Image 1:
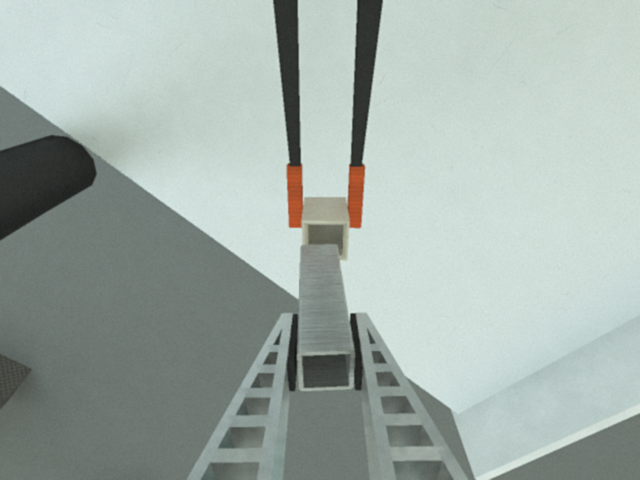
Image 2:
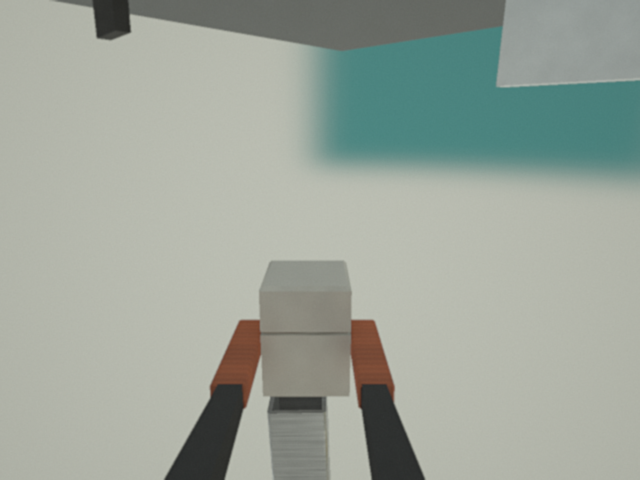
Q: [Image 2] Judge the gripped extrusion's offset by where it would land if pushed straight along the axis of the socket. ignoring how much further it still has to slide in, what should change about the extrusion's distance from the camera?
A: make it closer
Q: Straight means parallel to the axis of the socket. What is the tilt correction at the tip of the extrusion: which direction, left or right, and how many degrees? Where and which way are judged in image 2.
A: Right, 2.2°
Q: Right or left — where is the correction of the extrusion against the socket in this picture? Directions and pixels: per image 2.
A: Right
